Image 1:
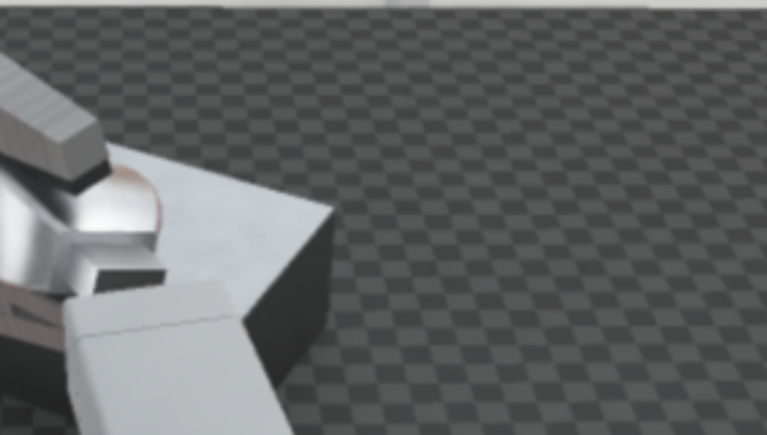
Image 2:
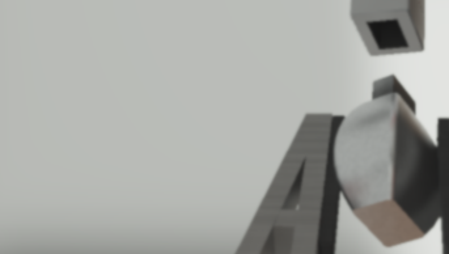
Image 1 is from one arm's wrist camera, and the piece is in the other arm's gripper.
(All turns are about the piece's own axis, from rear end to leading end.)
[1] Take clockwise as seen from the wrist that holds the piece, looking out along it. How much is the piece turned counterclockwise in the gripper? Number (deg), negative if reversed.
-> 30
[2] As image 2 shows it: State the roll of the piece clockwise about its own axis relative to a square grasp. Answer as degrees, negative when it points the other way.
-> -30
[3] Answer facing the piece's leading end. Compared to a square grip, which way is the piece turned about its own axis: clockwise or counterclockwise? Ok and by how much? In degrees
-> Clockwise, 30°
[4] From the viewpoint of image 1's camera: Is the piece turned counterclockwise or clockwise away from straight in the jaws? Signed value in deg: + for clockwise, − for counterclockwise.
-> 30
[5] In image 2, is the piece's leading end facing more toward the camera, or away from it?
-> Away
